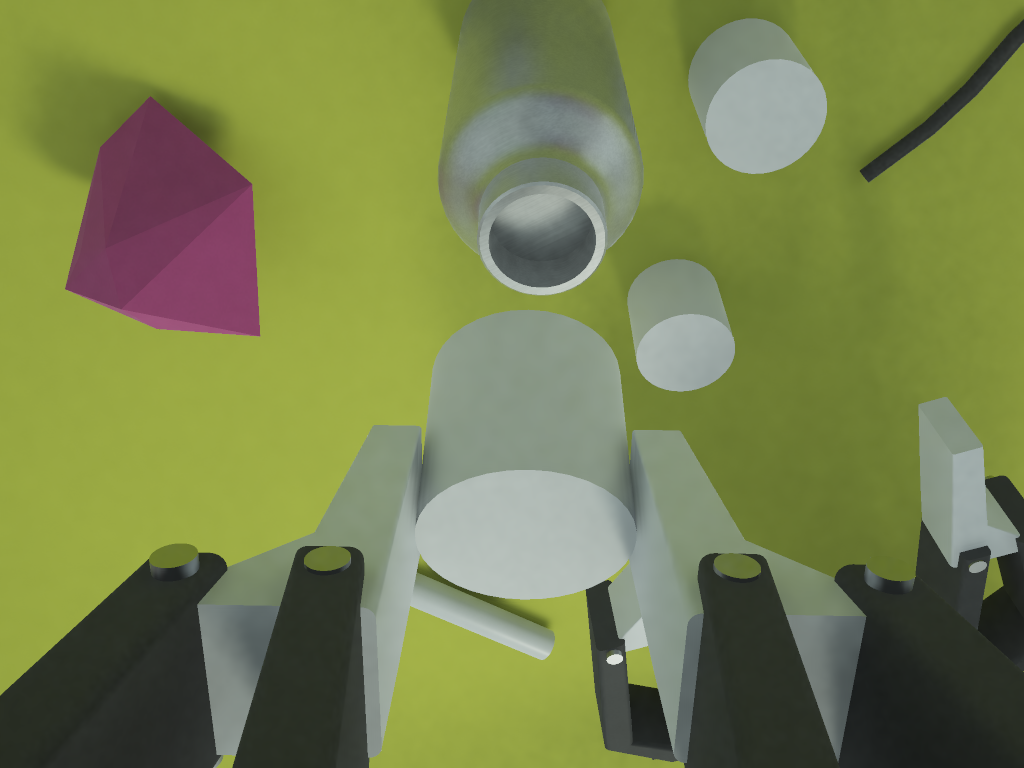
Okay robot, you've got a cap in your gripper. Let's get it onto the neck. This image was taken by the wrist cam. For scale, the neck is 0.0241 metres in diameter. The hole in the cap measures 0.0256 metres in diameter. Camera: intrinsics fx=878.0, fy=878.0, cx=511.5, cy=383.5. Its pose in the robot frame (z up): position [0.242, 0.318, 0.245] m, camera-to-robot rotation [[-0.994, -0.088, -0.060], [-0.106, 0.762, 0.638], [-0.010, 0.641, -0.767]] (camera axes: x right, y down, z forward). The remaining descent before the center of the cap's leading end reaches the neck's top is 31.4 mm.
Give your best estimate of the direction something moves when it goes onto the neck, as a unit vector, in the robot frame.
[0.00, 0.00, -1.00]
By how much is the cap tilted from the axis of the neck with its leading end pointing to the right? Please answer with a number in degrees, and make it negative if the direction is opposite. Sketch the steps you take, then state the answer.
Leading end at (525, 380)
30 mm back along its center line: (525, 534)
If it were straight, that would be at (526, 522)
The difference has a component of 1.2 px to the left
At about 7.36 px/mm, that's 1.2 / 7.36 = 0.2 mm
Its tail end leans asin(0.2 / 30) = 0° that way
So: 0
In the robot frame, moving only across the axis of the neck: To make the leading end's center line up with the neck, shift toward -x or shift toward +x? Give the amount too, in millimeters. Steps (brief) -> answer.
Move to the right ≈ 3.2 mm, along [-0.99, -0.14, 0.00]
Move away from the viewer ≈ -6.7 mm, along [-0.14, 0.99, 0.00]
x: 3.2 × -0.99 + -6.7 × -0.14 = -2.2 mm
So: 2.2 mm -x
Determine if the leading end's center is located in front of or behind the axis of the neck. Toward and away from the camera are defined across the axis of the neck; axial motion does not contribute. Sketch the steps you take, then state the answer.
Leading end at (525, 380), neck at (542, 242)
Gap along the axis ≈ 31.4 mm
Pushed straight on, it lands at (525, 274)
Its miss has a component of 31.1 px away from the viewer
Scale that way ≈ 4.62 px/mm
Offset = 31.1 / 4.62 = 6.7 mm
So: behind
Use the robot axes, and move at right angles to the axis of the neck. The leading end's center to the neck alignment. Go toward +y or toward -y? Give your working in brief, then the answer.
Move to the right ≈ 3.2 mm, along [-0.99, -0.14, 0.00]
Move away from the viewer ≈ -6.7 mm, along [-0.14, 0.99, 0.00]
y: 3.2 × -0.14 + -6.7 × 0.99 = -7.1 mm
So: -y
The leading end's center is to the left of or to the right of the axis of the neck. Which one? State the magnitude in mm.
3.2 mm left
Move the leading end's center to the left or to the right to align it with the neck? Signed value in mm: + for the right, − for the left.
3.2
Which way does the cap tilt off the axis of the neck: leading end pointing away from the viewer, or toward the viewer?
toward
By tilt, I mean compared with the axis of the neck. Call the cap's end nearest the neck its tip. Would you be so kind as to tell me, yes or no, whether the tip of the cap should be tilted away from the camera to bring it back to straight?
Yes
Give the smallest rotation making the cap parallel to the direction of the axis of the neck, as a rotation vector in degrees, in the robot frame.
[5, 0, 0]
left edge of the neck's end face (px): (479, 243)
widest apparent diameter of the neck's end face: 126 px
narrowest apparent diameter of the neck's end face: 109 px
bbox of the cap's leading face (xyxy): [432, 309, 619, 441]
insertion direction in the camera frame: [0.01, -0.64, 0.77]
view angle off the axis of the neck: 31°
